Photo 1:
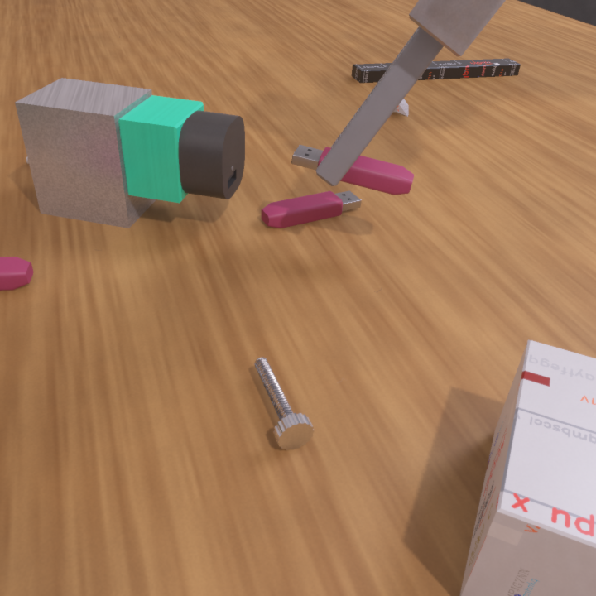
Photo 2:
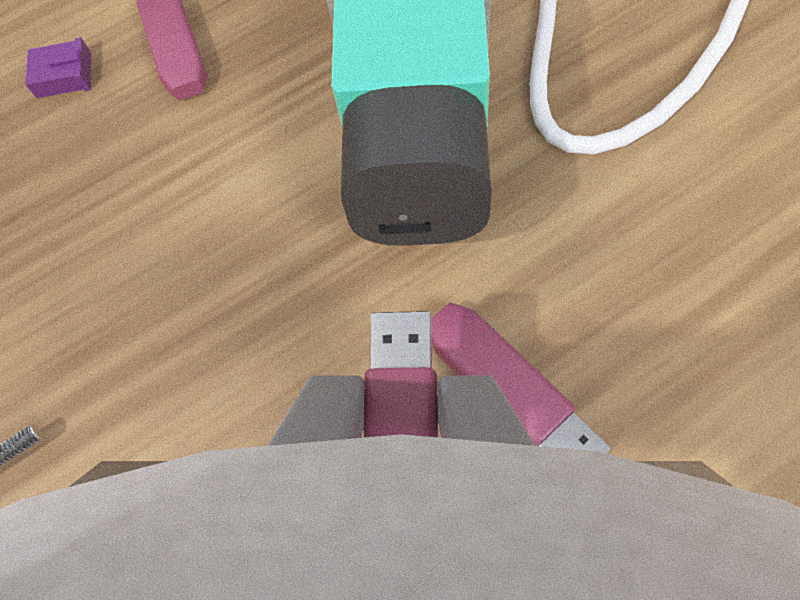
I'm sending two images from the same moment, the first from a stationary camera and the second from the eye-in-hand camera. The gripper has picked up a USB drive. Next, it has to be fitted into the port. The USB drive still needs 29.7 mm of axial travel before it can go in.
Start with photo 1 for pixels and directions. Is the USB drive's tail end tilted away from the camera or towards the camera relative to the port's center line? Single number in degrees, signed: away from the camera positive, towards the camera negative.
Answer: 2
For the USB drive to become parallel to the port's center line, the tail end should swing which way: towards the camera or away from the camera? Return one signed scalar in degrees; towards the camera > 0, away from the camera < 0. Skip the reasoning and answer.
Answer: 2
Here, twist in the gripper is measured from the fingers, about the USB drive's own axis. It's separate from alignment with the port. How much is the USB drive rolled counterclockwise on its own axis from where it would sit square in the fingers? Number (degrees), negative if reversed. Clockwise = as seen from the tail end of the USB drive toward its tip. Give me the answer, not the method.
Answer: 6
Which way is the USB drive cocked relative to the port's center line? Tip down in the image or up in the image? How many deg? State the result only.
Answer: 6 deg up
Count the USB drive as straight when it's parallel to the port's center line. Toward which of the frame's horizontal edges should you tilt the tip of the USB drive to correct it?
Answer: Toward the bottom edge
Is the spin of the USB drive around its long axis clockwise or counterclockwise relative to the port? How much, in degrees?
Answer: 1 deg counterclockwise
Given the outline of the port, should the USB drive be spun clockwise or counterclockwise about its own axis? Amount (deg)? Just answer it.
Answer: 1 deg clockwise
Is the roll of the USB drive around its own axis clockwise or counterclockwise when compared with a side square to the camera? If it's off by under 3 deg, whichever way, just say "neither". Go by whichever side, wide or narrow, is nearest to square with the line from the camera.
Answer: counterclockwise
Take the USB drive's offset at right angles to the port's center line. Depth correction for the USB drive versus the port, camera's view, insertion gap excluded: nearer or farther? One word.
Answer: farther
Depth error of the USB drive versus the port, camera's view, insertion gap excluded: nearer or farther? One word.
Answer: nearer
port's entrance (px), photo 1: (232, 179)
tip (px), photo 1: (295, 154)
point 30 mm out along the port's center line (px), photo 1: (294, 188)
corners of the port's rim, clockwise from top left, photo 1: (236, 168), (236, 178), (227, 189), (227, 179)
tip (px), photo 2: (401, 314)
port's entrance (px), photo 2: (404, 228)
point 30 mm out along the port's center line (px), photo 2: (406, 344)
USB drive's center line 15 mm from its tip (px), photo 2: (401, 387)
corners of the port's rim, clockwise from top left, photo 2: (377, 224), (430, 221), (431, 232), (380, 234)
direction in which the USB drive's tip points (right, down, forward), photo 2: [0.00, -0.95, 0.30]
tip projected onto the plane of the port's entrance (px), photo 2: (399, 190)
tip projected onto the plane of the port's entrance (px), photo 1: (231, 145)
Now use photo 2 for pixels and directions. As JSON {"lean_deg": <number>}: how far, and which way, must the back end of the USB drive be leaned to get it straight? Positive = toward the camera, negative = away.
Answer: {"lean_deg": 6}
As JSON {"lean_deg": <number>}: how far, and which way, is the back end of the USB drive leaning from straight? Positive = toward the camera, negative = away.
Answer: {"lean_deg": -6}
